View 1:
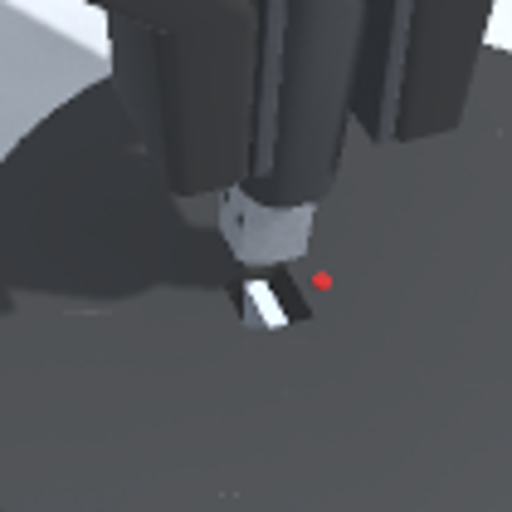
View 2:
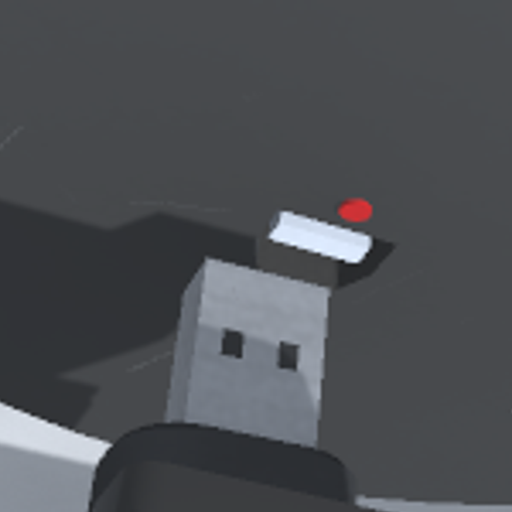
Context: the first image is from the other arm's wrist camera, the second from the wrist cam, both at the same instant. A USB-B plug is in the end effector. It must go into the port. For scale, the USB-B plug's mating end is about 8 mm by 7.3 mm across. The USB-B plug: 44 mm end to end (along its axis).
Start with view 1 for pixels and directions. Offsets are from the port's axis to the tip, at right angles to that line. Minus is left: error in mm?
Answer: -1.4 mm

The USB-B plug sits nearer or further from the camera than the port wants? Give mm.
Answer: Further, 4.1 mm.

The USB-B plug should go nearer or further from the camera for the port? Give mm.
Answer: Nearer, 4.1 mm.

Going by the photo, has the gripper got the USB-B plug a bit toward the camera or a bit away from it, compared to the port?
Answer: A bit away from the camera, 4.1 mm.

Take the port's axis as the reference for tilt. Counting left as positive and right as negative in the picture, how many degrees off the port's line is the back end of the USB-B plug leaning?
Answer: -3°

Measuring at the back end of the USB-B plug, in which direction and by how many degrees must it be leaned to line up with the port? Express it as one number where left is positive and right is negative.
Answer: +3°

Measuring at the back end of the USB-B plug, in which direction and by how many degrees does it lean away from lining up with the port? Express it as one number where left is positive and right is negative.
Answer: -3°
